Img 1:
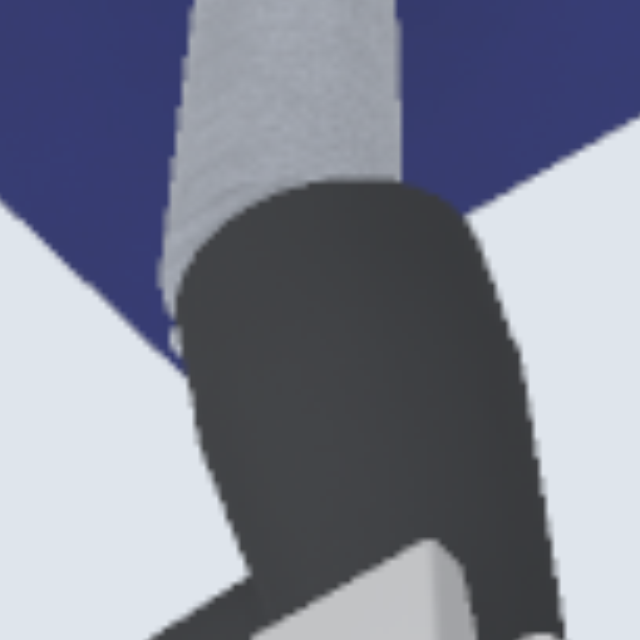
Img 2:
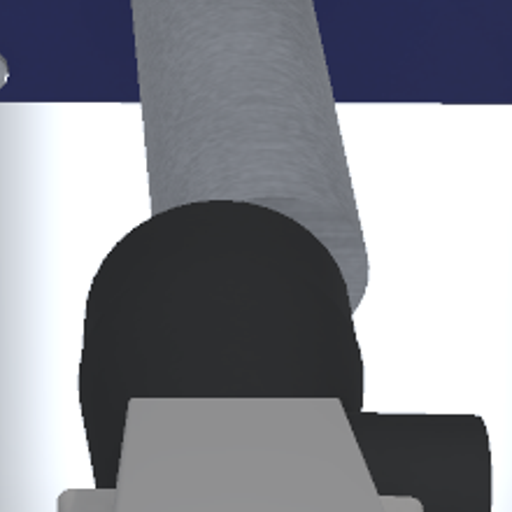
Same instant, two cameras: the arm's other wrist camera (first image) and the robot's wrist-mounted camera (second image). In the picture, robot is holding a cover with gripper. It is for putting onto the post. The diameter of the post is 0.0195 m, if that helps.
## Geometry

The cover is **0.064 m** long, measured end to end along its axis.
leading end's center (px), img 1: (330, 291)
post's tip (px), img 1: (283, 280)
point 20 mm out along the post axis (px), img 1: (276, 448)
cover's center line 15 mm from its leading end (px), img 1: (370, 439)
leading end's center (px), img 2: (216, 321)
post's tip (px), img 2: (263, 281)
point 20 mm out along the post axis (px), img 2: (287, 434)
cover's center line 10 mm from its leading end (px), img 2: (219, 375)
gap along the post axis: 5 mm
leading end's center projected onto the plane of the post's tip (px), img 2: (212, 282)
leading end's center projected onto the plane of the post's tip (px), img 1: (330, 250)

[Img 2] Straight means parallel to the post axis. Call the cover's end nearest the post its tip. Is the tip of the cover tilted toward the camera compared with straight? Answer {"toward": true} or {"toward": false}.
{"toward": false}

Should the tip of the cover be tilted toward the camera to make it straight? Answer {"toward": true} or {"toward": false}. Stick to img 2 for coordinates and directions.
{"toward": true}

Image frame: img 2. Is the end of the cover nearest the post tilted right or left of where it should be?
right

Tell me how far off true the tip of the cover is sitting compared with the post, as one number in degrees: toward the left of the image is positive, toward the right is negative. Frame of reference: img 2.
-2°

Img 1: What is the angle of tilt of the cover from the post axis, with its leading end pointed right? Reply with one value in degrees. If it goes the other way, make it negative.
-12

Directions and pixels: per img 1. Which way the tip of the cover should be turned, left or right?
It should be turned to the right.
